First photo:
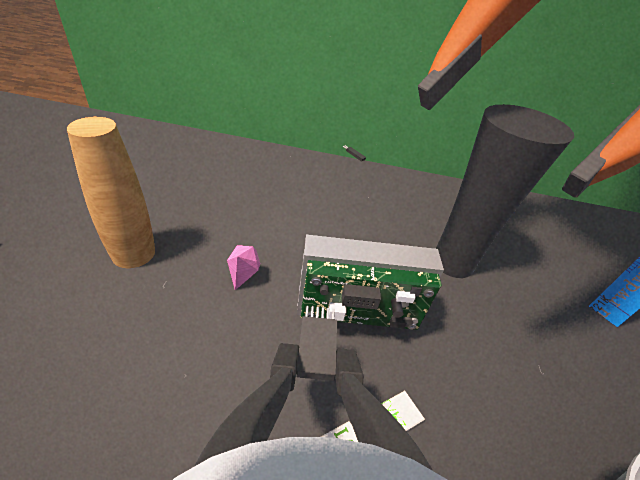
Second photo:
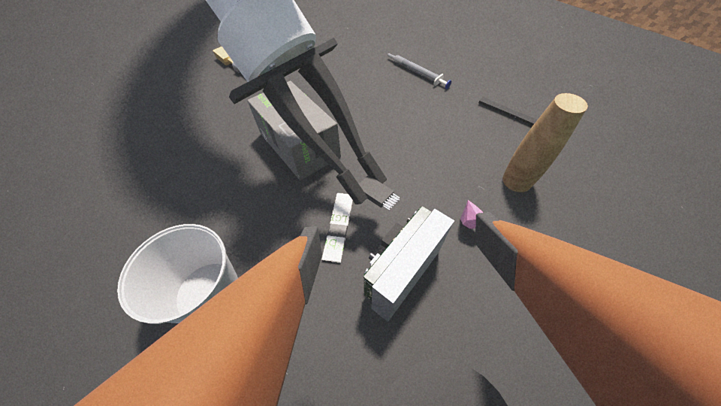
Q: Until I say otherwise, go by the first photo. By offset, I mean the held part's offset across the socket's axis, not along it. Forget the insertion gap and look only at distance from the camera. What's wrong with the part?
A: Too close to the camera.
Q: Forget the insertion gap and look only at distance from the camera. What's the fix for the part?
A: Move it away from the camera.
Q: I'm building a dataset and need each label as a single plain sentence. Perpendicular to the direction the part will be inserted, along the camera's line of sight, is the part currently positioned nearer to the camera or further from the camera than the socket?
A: It is positioned nearer to the camera.
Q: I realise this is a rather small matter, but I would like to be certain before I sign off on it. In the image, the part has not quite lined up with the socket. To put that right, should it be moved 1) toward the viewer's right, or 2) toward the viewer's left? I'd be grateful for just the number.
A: 1
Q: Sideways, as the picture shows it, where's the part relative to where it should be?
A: Too far left
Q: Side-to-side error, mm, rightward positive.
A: -20.6 mm
